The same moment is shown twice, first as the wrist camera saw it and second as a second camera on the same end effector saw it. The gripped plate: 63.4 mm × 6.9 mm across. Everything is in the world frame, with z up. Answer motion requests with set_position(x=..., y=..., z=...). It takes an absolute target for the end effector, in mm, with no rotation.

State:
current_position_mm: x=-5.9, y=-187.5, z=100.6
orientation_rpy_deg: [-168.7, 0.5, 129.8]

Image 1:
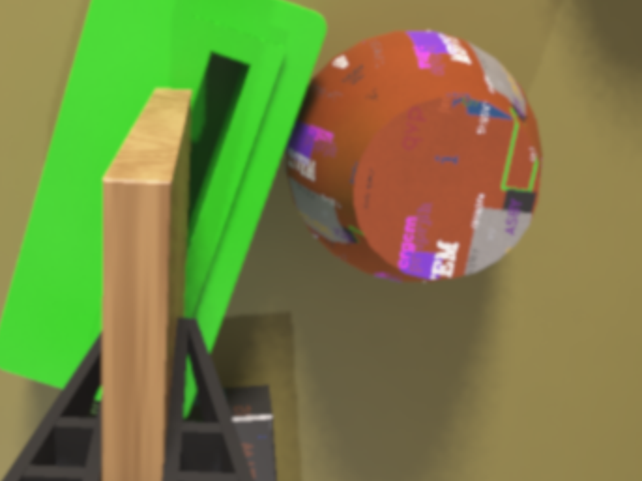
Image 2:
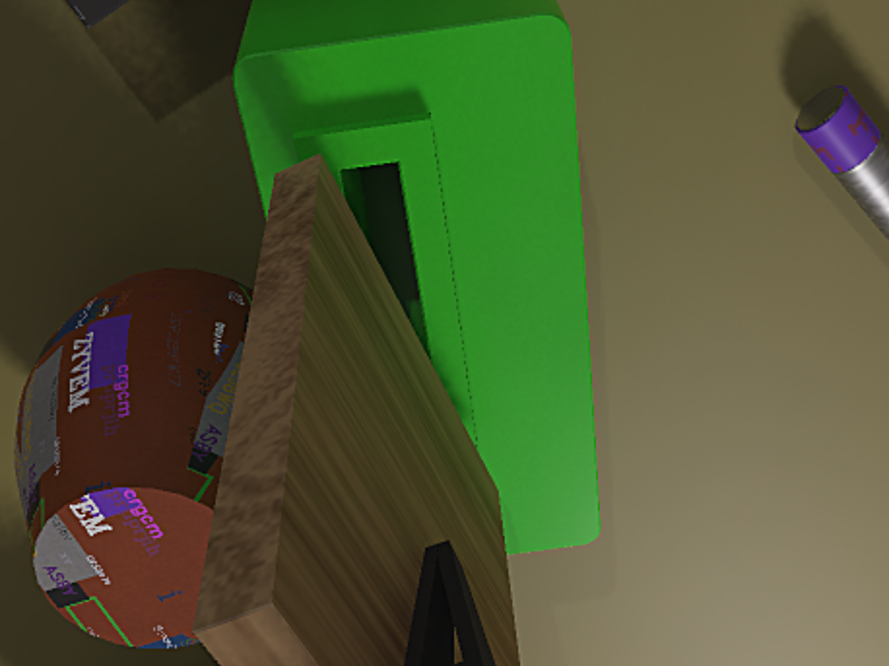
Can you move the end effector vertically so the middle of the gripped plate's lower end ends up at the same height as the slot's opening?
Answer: set_position(x=-5.9, y=-187.5, z=93.8)

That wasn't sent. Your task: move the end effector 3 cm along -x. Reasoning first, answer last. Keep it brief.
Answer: Now at x=-5.9, y=-187.5, z=100.6
Move by x=-30.0, y=0.0, z=0.0
x: -5.9 - 30.0 = -35.9
y: -187.5 + 0.0 = -187.5
z: 100.6 + 0.0 = 100.6
Final answer: set_position(x=-35.9, y=-187.5, z=100.6)
